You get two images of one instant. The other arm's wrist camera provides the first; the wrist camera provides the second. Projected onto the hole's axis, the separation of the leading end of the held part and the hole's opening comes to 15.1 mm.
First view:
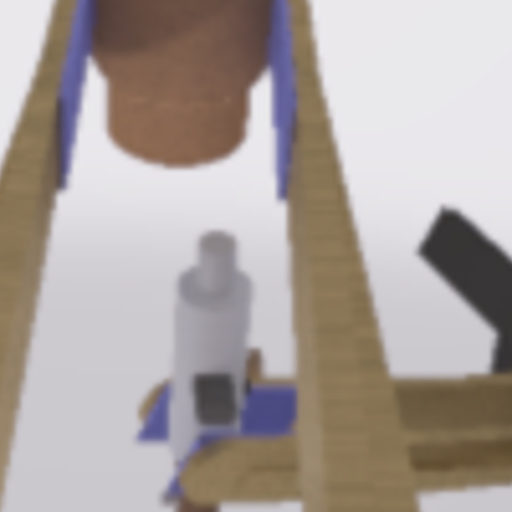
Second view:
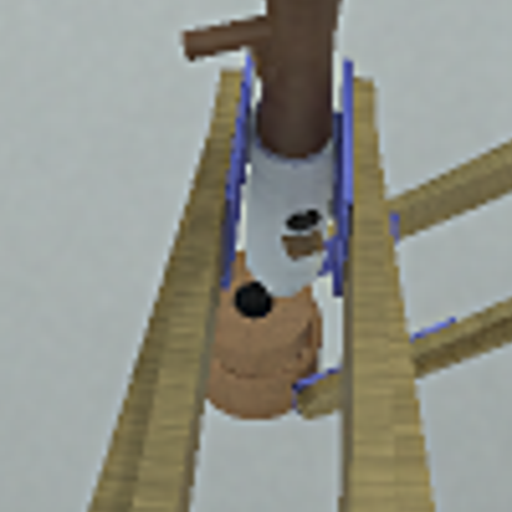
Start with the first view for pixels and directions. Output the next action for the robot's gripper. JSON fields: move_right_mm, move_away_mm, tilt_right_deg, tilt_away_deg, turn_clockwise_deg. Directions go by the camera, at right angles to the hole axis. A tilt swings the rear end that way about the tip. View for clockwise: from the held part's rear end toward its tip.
{"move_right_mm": -5.5, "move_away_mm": 1.6, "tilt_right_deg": 0, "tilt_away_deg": 1, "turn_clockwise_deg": 0}
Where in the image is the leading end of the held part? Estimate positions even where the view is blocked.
(218, 242)
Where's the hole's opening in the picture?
(176, 126)
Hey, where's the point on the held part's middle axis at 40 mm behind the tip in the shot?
(201, 466)
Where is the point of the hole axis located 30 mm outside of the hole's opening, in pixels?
(166, 321)
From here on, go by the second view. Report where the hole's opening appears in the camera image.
(254, 300)
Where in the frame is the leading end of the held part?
(282, 281)
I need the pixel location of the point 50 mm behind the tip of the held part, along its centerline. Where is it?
(300, 35)
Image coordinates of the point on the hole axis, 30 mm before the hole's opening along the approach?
(251, 190)
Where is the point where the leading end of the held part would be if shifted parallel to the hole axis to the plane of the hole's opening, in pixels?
(282, 329)
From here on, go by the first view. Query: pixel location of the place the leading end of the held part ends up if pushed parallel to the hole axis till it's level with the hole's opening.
(226, 137)
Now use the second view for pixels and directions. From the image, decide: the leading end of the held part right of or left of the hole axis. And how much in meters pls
right, 0.0036 m
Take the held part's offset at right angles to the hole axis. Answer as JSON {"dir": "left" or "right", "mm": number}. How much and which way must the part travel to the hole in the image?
{"dir": "left", "mm": 3.6}
